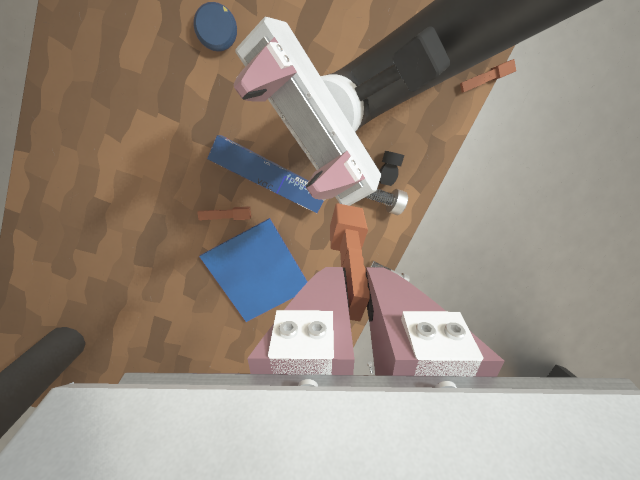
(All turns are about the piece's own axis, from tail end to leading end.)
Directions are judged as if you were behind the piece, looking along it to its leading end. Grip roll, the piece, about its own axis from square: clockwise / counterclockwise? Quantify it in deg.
12° clockwise
